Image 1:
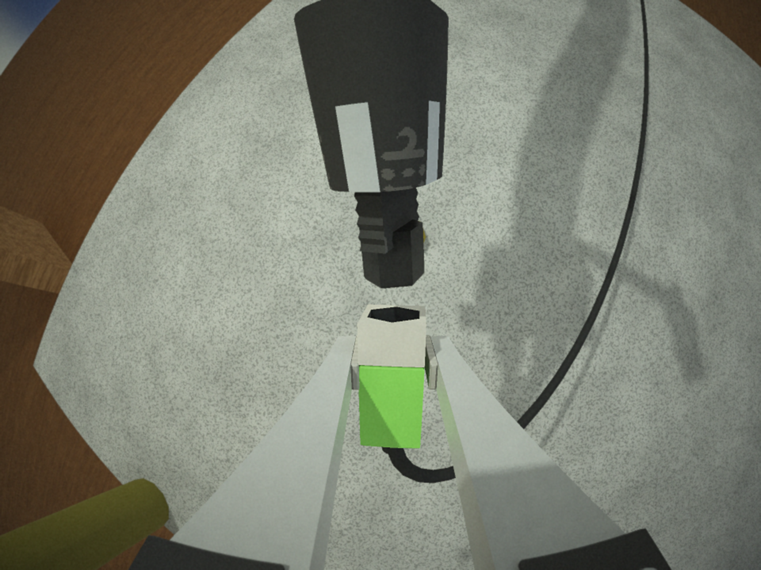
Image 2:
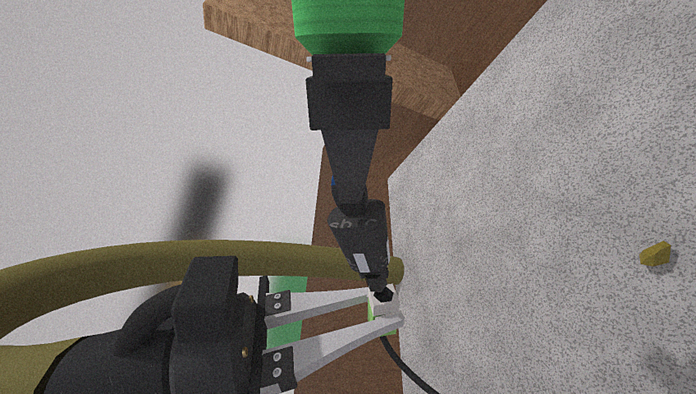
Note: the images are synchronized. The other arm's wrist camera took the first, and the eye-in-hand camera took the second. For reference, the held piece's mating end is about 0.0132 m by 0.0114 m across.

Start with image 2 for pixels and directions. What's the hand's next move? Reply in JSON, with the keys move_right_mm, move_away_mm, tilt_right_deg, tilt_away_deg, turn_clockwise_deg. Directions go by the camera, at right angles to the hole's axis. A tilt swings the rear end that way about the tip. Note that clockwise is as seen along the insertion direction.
{"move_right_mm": 4.3, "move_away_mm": 1.7, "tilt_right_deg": 14, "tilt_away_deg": 1, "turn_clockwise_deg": -22}
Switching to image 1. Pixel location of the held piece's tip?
(394, 276)
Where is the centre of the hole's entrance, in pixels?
(394, 314)
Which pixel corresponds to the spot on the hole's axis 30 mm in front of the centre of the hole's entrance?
(394, 184)
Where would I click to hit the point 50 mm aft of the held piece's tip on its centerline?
(376, 37)
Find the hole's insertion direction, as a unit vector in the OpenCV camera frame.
[0.00, 0.98, 0.20]
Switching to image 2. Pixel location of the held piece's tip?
(377, 284)
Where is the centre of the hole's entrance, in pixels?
(383, 294)
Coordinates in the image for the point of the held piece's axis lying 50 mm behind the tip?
(357, 219)
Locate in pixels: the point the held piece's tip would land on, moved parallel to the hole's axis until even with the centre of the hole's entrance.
(376, 295)
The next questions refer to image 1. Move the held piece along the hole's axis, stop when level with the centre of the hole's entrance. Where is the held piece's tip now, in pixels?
(394, 319)
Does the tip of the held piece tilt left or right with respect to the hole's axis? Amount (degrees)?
Right, 4°
